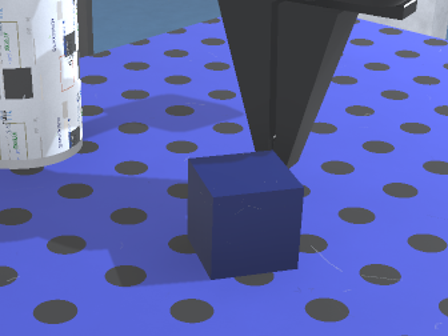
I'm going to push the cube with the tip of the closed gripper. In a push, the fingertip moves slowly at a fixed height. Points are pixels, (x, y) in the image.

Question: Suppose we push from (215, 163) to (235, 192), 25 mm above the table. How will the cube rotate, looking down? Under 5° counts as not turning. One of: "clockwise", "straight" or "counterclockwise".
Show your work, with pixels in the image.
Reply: In the image, it goes mostly down.
The center of mass is at (242, 213). Projected to the push's height, it's at (243, 200).
The push's line passes through the center of mass.
Pushing down, through the center of mass, slides it with almost no turn.
Answer: straight
